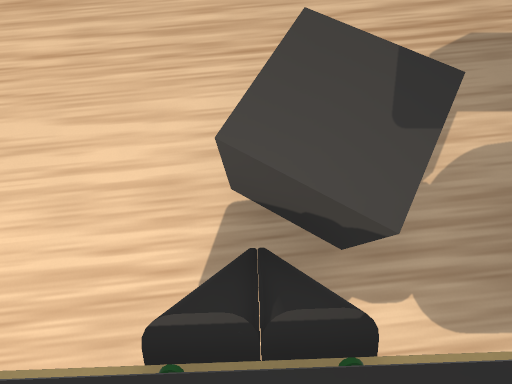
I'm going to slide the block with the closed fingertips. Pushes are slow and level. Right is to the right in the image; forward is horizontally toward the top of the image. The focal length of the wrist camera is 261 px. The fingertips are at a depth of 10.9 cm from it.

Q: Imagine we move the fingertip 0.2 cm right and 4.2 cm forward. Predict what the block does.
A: It slides, and turns clockwise by about 15° (seen from above).

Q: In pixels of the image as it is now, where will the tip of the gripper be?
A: (262, 173)

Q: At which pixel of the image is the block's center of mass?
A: (325, 142)

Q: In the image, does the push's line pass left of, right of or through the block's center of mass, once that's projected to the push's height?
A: Left of it

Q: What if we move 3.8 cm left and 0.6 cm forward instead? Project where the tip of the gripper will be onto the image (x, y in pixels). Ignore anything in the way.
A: (167, 251)
